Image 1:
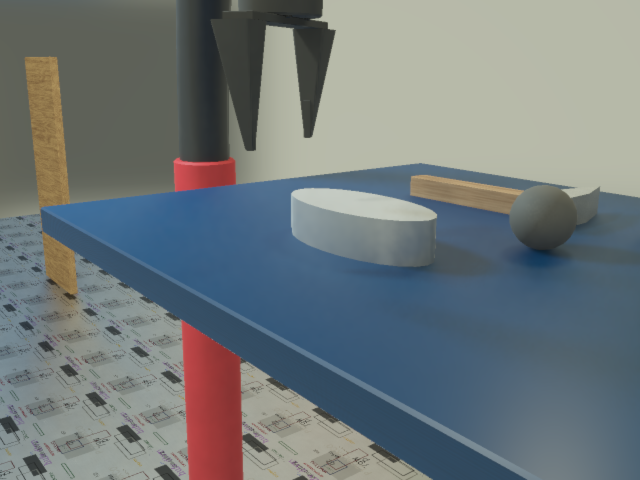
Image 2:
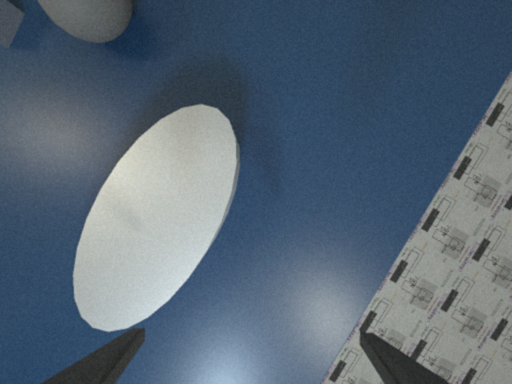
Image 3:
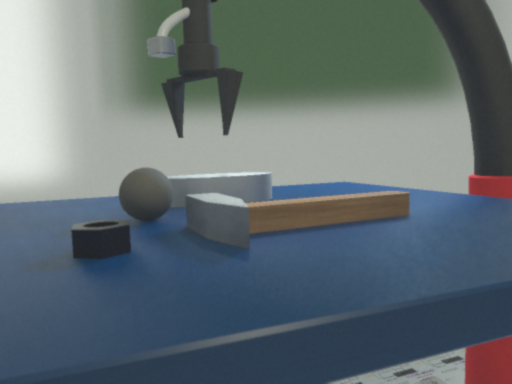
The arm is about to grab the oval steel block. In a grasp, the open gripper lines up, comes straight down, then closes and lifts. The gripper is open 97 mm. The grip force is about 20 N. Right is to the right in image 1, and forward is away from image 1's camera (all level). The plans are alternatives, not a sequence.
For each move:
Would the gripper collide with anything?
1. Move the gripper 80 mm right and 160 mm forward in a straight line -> No.
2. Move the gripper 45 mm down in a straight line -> No.
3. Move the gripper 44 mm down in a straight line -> No.
